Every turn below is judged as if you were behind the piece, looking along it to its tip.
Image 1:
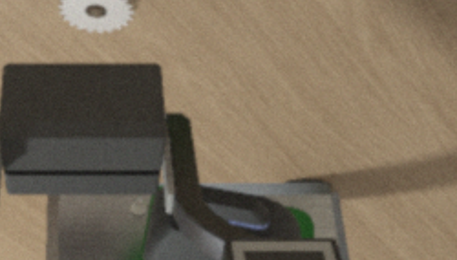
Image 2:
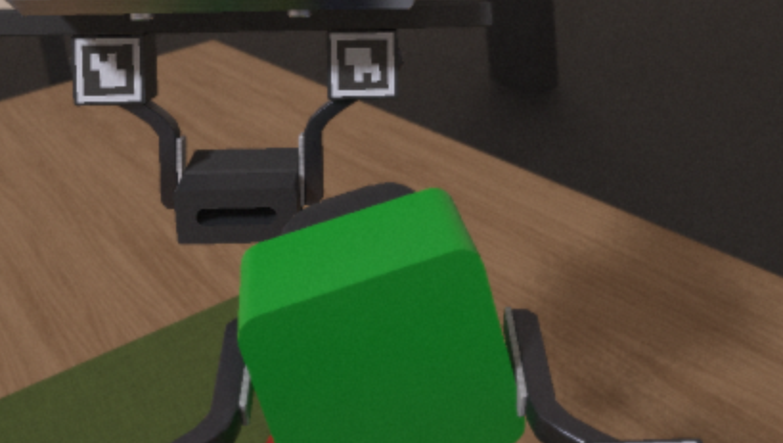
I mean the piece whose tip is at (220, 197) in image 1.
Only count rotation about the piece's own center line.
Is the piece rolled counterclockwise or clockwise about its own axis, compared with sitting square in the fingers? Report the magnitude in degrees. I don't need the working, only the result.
Counterclockwise, 14°

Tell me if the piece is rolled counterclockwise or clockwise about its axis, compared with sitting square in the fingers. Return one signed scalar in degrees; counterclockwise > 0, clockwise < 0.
14

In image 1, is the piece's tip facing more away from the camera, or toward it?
Toward
